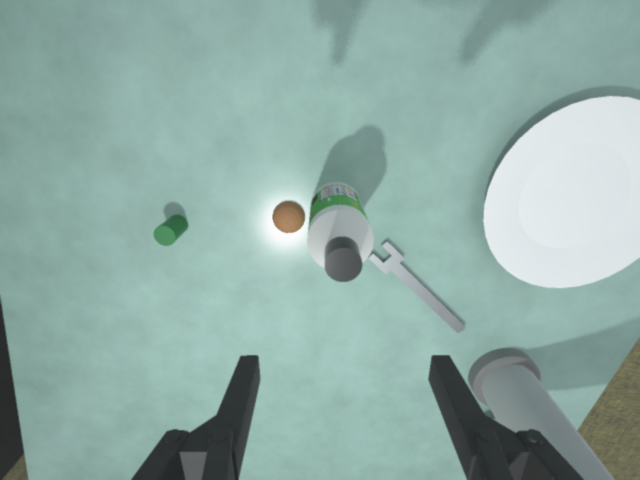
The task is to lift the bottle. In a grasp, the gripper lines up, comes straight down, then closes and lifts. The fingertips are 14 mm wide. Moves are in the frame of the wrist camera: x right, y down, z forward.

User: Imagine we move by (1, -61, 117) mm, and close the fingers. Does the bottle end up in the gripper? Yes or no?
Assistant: No
